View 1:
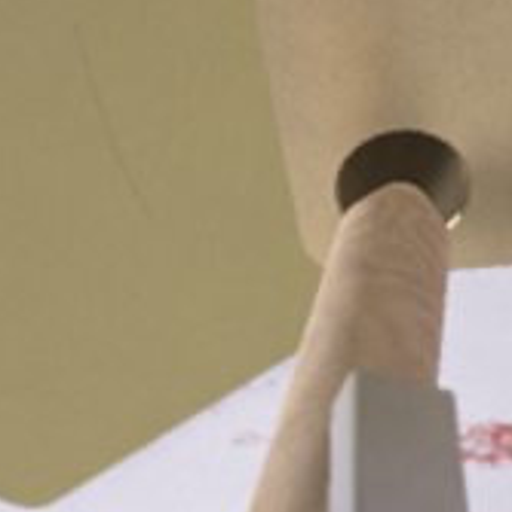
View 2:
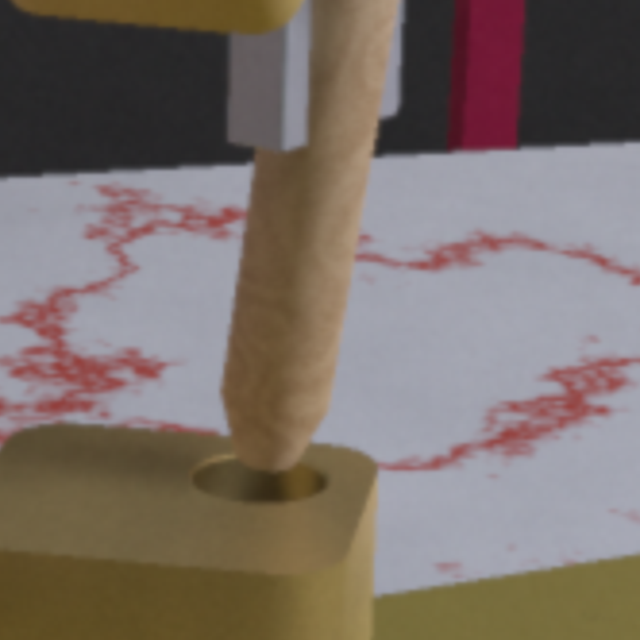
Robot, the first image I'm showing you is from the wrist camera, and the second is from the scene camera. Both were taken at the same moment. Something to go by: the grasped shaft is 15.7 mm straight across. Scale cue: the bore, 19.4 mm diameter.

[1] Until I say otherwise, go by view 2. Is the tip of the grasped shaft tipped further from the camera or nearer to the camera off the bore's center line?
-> further
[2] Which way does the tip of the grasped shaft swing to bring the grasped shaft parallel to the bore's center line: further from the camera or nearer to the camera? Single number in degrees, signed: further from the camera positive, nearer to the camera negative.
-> -9
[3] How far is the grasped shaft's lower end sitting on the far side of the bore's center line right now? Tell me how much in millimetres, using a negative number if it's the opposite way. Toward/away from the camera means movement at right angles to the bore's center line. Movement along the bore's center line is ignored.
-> 1.4
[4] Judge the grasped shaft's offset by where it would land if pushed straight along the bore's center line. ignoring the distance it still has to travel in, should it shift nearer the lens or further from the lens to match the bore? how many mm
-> nearer the lens, 1.4 mm
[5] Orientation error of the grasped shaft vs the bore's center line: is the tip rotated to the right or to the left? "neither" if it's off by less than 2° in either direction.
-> left
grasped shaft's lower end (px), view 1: (400, 211)
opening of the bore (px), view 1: (403, 190)
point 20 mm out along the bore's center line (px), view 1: (410, 280)
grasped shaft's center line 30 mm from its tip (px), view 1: (374, 336)
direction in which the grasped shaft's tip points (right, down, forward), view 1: [0.13, -0.65, 0.75]
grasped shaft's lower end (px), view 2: (265, 455)
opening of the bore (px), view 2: (259, 477)
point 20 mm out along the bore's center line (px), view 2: (263, 345)
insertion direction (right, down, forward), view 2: [-0.02, 0.93, 0.37]
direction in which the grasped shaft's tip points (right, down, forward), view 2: [-0.13, 0.85, 0.51]
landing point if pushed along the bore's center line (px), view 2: (265, 474)
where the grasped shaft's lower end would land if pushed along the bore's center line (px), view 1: (399, 199)
